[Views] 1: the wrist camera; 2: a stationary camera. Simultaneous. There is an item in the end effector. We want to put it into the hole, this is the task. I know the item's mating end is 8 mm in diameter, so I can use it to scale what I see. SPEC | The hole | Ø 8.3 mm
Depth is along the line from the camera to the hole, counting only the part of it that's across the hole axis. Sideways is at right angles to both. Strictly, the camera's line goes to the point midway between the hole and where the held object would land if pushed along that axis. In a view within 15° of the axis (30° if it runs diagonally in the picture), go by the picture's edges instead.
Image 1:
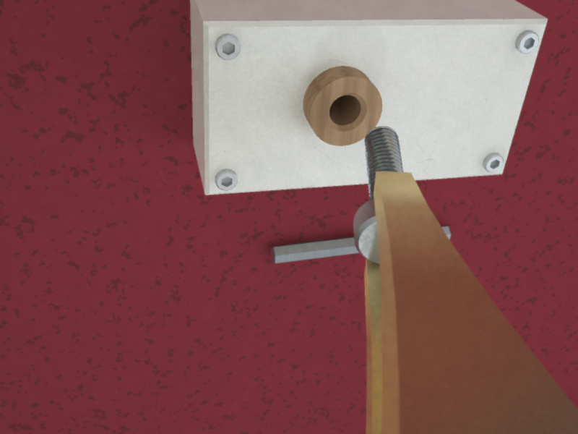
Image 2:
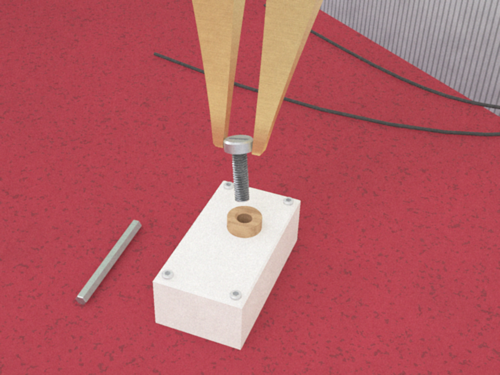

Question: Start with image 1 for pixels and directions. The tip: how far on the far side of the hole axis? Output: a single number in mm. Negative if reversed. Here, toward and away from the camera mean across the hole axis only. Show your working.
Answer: Image 1: tip at (381,138), hole at (346,112)
Image 2: tip at (242,199), hole at (244,216)
Let g be the gap along the axis, d the offset away from image 1's camera, and s the offset to the right in image 1
s ≈ 3.0 mm
In image 1 it looks 9.7 mm out along the axis: 0.52 g + 0.85 d - 0.02 s = 9.7
In image 2 it looks 8.7 mm out along the axis: 0.77 g - 0.2 d - 0.6 s = 8.7
Solving: g = 14.3 mm, d = 2.7 mm
Final answer: 2.7
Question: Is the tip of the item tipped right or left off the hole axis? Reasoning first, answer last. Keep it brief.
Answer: Tip at (381,138)
10 mm back along its center line: (384,166)
If it were straight, that would be at (397,159)
The difference has a component of 14.1 px left
At about 4.59 px/mm, that's 14.1 / 4.59 = 3.1 mm
Its rear end leans asin(3.1 / 10) = 18° that way, so its tip points right
Final answer: Right
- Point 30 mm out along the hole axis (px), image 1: (389,173)
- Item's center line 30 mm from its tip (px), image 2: (238,144)
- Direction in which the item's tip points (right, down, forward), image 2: [0.05, 0.94, 0.35]
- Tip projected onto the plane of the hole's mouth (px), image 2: (241,221)
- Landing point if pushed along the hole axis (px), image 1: (361,112)
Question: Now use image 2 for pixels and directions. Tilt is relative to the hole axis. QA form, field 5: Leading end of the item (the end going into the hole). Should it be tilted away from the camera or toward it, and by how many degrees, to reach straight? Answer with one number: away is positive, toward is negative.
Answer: 17°
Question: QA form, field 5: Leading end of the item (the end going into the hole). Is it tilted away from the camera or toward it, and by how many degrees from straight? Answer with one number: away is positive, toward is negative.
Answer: -17°
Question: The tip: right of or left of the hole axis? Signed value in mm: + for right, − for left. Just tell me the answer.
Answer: -1.5
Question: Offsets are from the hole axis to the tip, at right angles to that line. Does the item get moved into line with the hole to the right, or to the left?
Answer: right
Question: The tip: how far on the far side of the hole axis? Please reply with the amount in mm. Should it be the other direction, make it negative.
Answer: -3.7
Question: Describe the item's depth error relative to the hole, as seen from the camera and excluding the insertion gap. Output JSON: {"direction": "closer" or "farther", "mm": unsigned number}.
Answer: {"direction": "closer", "mm": 3.7}
